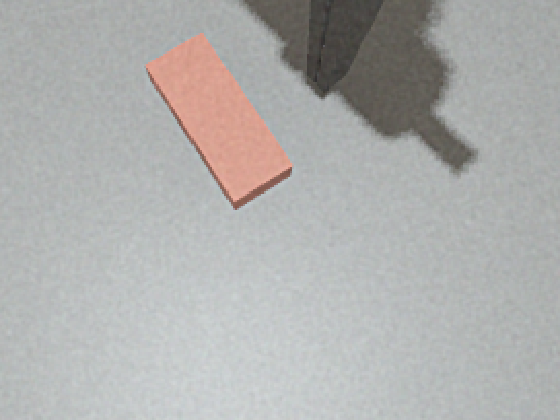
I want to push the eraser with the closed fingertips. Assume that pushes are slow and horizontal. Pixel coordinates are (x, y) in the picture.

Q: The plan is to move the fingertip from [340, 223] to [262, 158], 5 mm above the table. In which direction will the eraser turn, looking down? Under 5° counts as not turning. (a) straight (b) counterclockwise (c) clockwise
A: a
